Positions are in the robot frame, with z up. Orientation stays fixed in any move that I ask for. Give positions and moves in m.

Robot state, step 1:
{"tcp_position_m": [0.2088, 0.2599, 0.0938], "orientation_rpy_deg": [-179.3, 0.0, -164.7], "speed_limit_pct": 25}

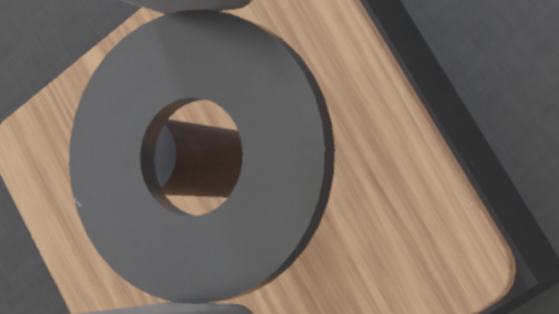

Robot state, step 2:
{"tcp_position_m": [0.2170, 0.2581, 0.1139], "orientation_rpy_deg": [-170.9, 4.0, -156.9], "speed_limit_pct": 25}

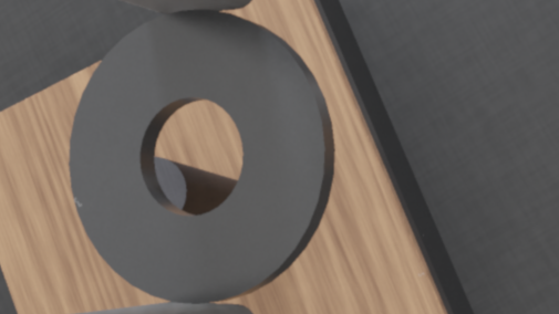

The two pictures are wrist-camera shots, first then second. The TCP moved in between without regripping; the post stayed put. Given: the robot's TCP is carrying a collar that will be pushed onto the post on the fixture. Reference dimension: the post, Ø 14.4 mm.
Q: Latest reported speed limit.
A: 25%
